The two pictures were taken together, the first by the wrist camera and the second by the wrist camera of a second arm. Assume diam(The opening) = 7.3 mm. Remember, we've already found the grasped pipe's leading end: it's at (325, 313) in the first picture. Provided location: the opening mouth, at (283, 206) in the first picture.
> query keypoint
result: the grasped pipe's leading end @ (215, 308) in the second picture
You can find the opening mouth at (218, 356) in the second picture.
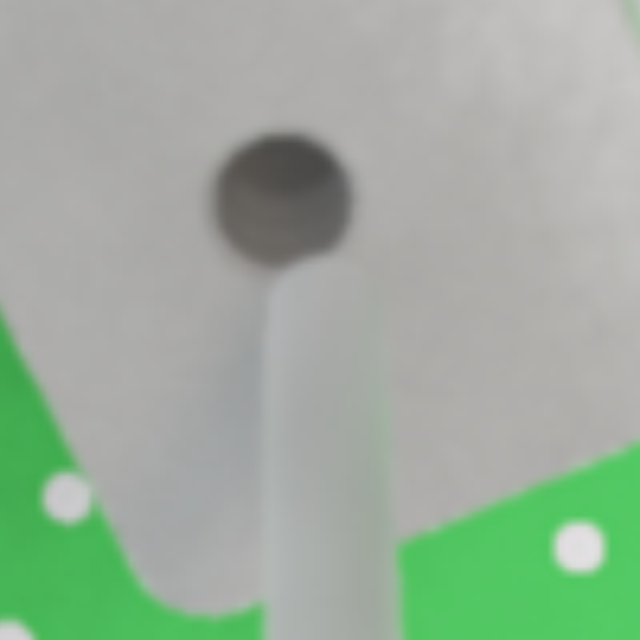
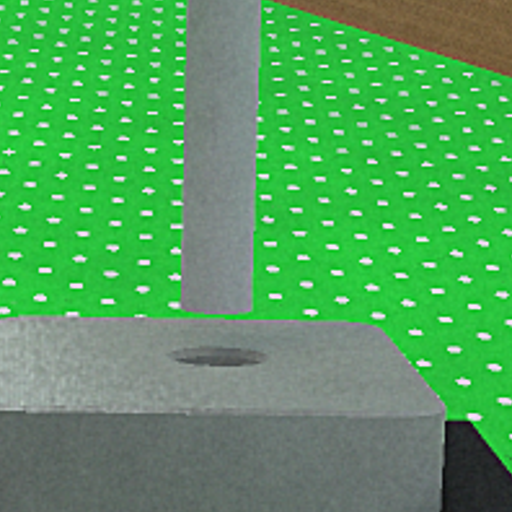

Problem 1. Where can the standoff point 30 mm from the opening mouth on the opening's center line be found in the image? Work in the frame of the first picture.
(283, 425)
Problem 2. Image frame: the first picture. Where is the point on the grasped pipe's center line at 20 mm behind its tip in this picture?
(329, 461)
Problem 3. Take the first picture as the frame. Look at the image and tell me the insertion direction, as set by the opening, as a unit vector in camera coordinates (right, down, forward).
[-0.01, -0.54, 0.84]
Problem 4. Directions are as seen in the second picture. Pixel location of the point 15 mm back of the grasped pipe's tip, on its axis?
(220, 128)
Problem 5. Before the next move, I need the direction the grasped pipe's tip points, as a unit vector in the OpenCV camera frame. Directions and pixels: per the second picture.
[-0.02, 0.97, 0.23]
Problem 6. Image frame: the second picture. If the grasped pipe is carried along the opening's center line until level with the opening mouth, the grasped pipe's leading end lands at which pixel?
(214, 345)
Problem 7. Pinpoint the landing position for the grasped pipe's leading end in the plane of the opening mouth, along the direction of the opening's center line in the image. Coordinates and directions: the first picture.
(325, 291)
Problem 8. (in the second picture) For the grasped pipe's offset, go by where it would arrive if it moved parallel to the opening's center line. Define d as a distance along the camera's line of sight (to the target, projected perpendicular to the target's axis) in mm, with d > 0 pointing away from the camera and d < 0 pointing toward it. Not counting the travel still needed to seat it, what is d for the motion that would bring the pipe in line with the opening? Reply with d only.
-5
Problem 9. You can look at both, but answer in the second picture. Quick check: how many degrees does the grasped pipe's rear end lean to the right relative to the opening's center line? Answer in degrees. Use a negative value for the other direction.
0
